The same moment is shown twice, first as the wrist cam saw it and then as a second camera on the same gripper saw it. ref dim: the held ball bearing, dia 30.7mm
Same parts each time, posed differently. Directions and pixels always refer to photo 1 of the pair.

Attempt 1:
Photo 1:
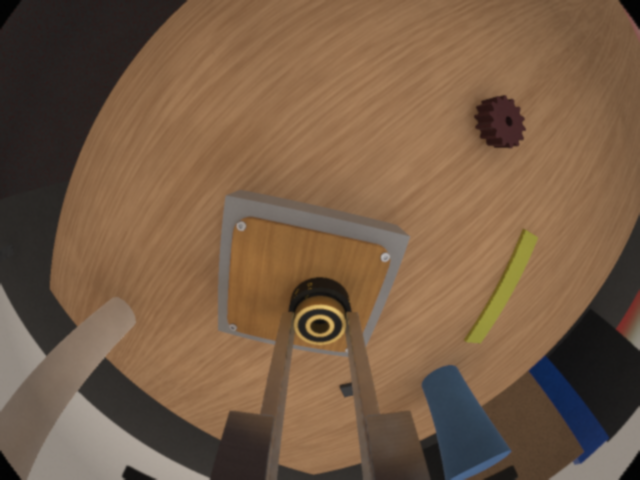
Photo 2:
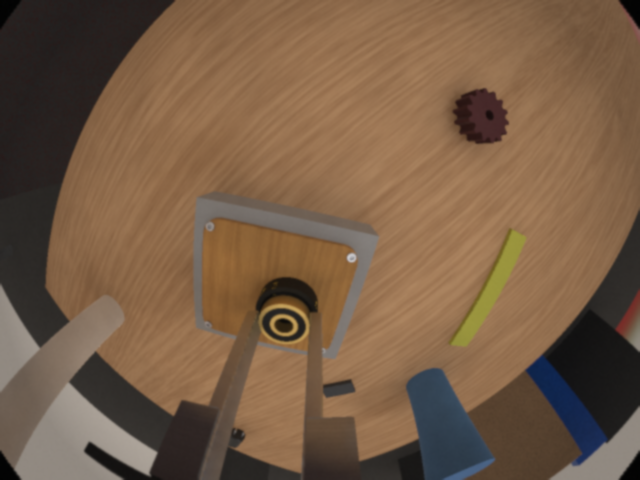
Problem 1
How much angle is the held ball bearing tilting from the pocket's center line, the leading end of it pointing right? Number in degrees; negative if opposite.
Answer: 0
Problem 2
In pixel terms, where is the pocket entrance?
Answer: (319, 314)
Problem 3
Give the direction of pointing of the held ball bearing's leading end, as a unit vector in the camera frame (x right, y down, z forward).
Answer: [0.00, -0.32, 0.95]

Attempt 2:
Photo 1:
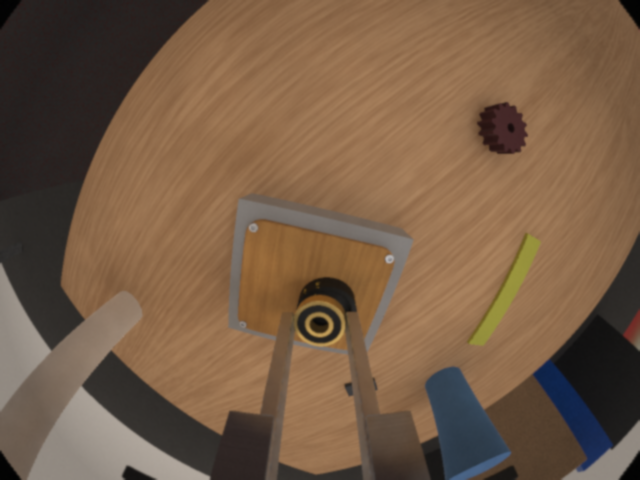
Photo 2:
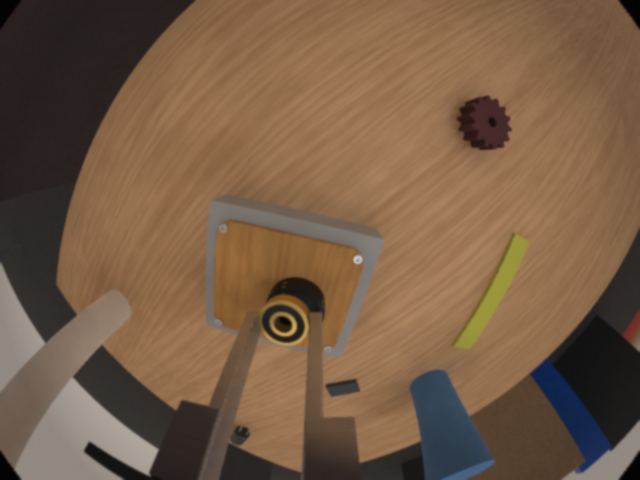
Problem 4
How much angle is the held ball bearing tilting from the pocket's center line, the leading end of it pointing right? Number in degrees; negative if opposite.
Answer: +5
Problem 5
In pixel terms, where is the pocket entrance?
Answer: (326, 313)
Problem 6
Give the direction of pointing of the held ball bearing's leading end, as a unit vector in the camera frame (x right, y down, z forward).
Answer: [0.12, -0.15, 0.98]
